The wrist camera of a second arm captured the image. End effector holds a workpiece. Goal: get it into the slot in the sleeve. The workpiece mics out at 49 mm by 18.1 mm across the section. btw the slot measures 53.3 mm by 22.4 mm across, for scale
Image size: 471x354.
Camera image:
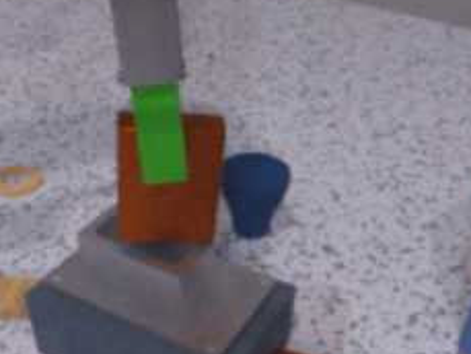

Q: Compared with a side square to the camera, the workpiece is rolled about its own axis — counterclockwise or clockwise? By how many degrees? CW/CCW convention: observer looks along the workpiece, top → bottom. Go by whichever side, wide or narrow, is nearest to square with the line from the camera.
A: Counterclockwise, 3°
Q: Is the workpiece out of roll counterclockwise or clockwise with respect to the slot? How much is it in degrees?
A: Counterclockwise, 35°
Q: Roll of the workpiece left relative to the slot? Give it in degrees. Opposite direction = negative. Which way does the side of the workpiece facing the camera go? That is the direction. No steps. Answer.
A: -35
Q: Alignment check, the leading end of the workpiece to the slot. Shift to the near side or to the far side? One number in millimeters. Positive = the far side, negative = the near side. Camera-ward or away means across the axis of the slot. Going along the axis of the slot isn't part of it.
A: 1.6
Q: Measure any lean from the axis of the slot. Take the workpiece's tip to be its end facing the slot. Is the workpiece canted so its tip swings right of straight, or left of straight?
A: Left
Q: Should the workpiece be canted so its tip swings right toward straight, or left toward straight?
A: Right
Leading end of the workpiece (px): x=166, y=230
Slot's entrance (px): x=145, y=237
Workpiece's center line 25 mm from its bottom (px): x=168, y=190
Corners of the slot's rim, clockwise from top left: x=90, y=232, x=116, y=211, x=200, y=243, x=176, y=267
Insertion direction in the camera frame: [-0.03, 0.76, 0.65]
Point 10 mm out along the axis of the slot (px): x=144, y=222
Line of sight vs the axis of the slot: 52°
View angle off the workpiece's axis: 53°
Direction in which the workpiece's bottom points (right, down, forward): [-0.10, 0.76, 0.64]
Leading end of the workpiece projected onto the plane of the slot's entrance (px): x=166, y=238
